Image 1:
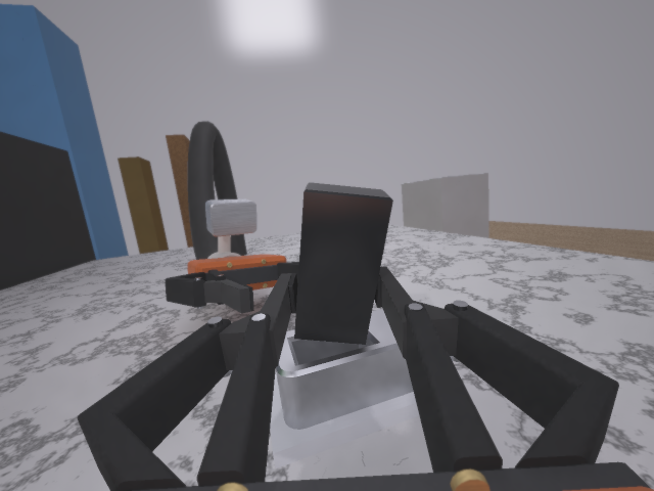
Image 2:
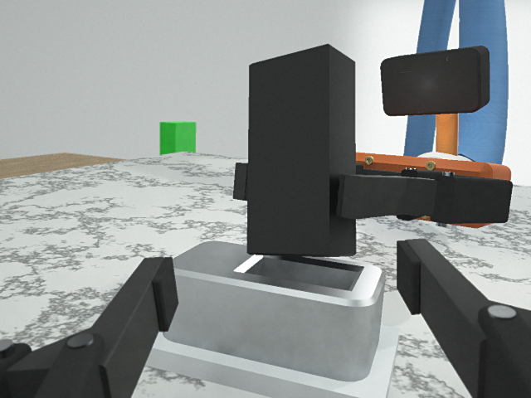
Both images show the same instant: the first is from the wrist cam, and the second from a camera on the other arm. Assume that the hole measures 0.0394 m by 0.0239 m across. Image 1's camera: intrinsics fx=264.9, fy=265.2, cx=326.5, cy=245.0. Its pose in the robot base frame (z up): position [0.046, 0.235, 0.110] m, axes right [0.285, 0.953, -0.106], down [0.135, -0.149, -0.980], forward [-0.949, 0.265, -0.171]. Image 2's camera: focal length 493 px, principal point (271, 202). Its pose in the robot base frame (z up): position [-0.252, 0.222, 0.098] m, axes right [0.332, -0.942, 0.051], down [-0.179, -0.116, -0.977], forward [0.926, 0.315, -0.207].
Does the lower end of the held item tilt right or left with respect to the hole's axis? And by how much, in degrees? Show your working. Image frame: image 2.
Lower end at (300, 255)
50 mm back along its center line: (301, 123)
If it were straight, that would be at (309, 119)
The difference has a component of 8.5 px left
At about 2.74 px/mm, that's 8.5 / 2.74 = 3.1 mm
Its top leans asin(3.1 / 50) = 4° that way, so its lower end points right
So: Right, 4°

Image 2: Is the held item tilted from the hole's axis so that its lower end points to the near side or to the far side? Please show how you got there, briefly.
If it were straight, the held item would be seen about 72° from end-on
It's seen about 88° from end-on
Its top leans 88 - 72 = 16° to the far side, so its lower end points to the near side
So: Near side

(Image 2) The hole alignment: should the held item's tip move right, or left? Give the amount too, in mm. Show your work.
Lower end at (300, 255), hole at (301, 268)
Gap along the axis ≈ 5.4 mm
Pushed straight in, it lands at (299, 269)
Its miss has a component of 1.4 px left
Scale that way ≈ 2.67 px/mm
Offset = 1.4 / 2.67 = 0.5 mm
So: Right, 0.5 mm

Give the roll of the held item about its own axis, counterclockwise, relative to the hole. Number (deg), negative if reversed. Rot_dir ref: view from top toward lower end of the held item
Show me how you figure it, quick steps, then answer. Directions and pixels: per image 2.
Across its lower end, its midline runs from (264, 254) to (341, 256)
Matched to the hole, that would run from (258, 254) to (345, 256)
So it's rolled about 17° clockwise
So: -17

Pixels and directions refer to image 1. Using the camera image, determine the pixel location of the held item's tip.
(329, 329)

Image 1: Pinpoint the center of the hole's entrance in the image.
(331, 340)

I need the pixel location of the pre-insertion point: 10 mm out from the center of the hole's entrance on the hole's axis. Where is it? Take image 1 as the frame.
(329, 322)

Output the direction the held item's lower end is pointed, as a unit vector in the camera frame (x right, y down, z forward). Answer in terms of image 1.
[-0.10, 0.92, 0.37]

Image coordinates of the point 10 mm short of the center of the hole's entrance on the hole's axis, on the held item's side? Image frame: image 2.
(303, 243)

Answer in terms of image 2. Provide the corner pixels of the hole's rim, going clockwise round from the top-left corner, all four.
(240, 270), (263, 252), (358, 267), (347, 288)

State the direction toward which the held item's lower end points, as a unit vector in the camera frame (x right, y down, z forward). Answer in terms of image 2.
[-0.01, 1.00, -0.08]

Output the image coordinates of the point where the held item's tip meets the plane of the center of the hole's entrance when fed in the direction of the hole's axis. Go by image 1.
(330, 339)

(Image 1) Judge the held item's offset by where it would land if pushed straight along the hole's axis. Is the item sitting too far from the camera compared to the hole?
Yes

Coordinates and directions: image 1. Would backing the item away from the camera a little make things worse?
Yes
